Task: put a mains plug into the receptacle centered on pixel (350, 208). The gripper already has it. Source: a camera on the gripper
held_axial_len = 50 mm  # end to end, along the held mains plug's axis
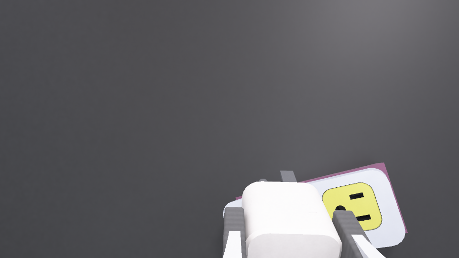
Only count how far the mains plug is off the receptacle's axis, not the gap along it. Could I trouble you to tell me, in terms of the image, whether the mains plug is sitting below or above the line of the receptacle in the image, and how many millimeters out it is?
Above, 18 mm

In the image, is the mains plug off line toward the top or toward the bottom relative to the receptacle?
Toward the top

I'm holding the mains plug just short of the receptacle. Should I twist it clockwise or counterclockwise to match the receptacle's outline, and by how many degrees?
Counterclockwise, 23 degrees.

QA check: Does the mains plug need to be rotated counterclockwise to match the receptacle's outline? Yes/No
Yes

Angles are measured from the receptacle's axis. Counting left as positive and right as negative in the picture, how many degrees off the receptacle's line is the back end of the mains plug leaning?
-22°

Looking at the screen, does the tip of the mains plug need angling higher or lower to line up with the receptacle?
Lower

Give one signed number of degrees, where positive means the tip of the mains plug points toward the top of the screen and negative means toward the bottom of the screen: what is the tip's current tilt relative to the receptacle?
25

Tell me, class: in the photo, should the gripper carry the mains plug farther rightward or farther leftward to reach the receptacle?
It should carry it farther rightward.

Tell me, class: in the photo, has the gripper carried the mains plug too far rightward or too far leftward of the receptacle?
It has carried it too far leftward.
